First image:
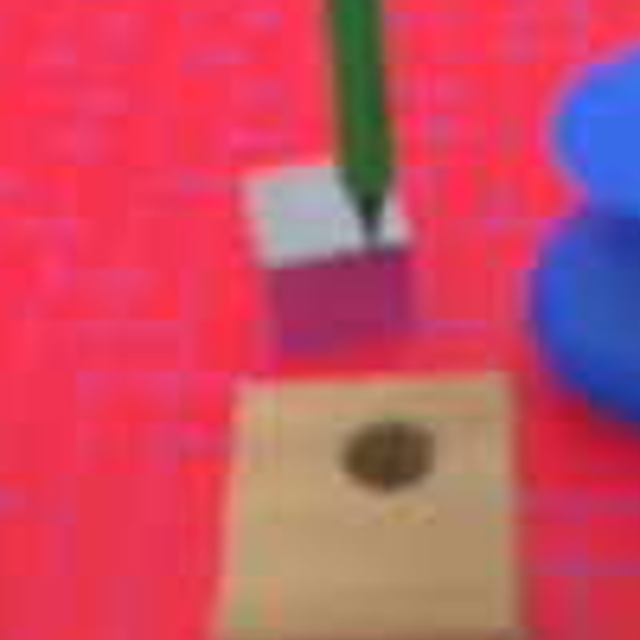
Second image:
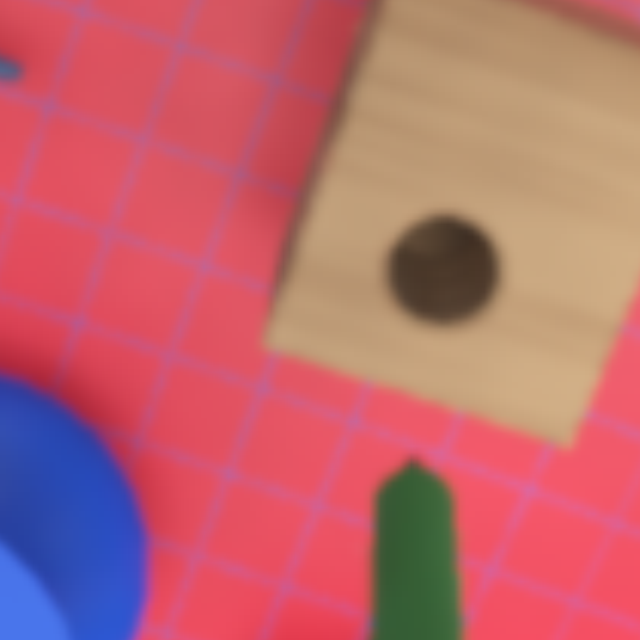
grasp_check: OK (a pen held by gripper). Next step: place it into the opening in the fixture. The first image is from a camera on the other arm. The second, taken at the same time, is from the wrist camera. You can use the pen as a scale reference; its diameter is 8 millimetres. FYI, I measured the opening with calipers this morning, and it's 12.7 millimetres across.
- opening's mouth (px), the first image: (389, 452)
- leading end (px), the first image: (373, 247)
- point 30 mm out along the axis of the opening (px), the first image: (371, 281)
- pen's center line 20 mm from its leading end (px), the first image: (362, 122)
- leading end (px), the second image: (413, 458)
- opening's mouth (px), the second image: (443, 272)
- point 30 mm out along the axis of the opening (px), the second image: (456, 353)
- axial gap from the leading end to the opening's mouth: 24 mm
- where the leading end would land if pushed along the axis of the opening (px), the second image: (407, 382)
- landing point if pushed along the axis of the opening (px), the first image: (386, 382)
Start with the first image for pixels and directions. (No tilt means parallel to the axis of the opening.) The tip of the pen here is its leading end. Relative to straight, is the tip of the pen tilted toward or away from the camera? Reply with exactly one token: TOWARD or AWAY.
TOWARD
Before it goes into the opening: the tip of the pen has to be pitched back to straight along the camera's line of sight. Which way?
Away from the lens
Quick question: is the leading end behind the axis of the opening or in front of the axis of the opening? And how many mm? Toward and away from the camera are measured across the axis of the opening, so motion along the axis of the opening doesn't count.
13 mm behind
